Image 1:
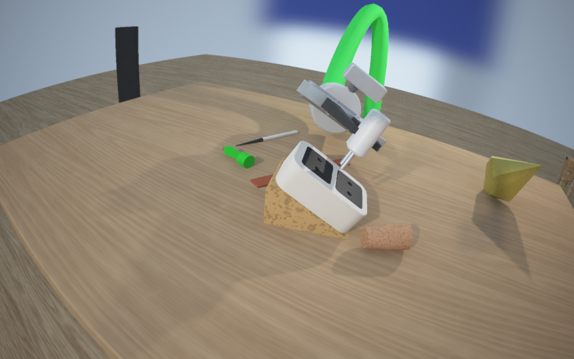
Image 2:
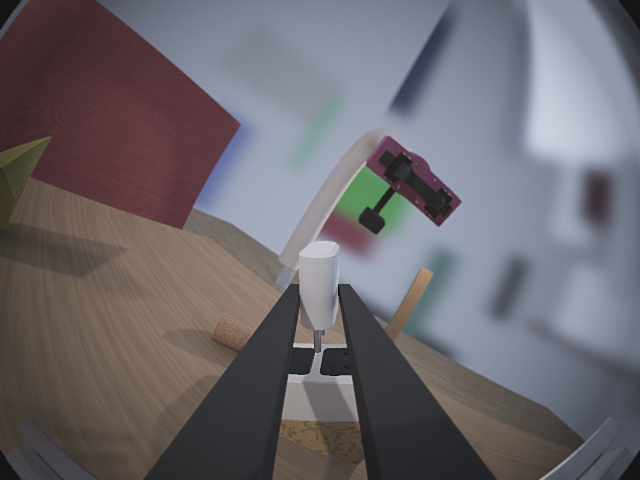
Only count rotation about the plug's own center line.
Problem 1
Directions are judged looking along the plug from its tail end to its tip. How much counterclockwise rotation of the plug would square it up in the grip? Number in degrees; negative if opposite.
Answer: 10
